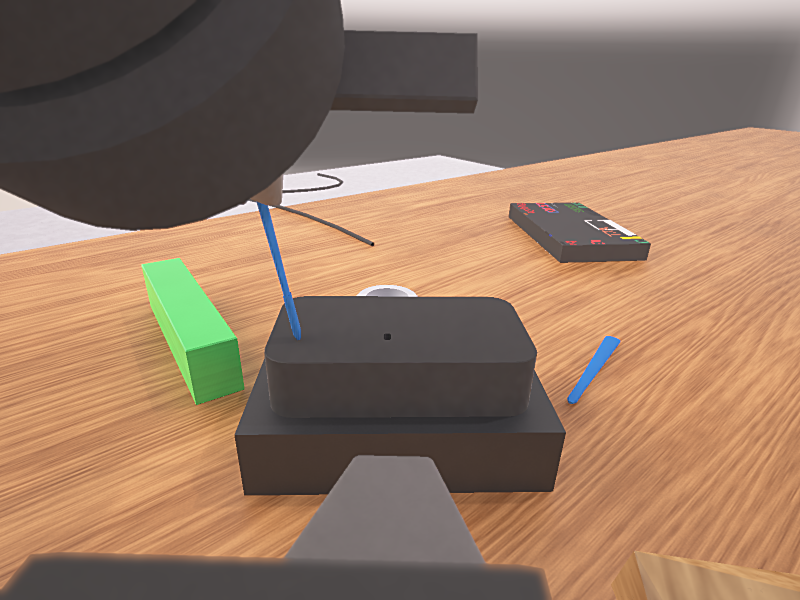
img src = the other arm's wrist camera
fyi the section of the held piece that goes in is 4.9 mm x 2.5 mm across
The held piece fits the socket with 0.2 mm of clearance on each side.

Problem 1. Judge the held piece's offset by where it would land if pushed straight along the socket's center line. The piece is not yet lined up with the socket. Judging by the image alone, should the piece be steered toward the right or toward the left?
Toward the right
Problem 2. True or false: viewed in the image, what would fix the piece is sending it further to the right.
True
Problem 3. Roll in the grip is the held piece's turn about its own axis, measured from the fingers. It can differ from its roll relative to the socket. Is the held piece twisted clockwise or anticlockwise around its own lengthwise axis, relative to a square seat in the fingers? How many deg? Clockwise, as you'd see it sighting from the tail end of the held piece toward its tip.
Hard to tell from this view: somewhere between 25° clockwise and 10° anticlockwise. A closer look or another angle would help.
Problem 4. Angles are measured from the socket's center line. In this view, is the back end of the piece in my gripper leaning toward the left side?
Yes
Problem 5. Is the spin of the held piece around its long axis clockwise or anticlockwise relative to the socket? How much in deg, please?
Unclear from this view: somewhere between 21° clockwise and 15° anticlockwise. I'd look again from closer, or from another side.
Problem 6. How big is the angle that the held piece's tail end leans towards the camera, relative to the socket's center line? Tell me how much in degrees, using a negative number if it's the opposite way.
-5
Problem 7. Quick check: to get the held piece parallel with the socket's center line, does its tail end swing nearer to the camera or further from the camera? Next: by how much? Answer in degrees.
nearer, 5°
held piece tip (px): (298, 338)
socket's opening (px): (387, 336)
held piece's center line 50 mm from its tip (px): (263, 209)
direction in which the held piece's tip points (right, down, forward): [0.16, 0.91, 0.37]
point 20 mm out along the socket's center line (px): (387, 289)
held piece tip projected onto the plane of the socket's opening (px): (299, 339)
